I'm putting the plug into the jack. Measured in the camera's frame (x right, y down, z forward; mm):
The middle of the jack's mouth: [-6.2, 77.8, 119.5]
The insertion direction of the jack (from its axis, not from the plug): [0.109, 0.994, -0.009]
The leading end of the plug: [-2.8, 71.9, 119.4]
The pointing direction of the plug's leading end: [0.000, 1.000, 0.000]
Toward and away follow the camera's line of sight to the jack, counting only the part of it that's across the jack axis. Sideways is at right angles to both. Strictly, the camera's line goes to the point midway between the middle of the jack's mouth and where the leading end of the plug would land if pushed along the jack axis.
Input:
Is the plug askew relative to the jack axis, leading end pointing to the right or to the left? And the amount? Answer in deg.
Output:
Left, 6 degrees

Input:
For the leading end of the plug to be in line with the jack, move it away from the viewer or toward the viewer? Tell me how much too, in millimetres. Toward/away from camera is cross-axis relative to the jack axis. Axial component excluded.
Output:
Away, 1 mm

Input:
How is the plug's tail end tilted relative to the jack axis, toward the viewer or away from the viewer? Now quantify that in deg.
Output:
Toward, 1 degree

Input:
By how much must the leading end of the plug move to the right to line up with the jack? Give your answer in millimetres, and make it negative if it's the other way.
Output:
-4
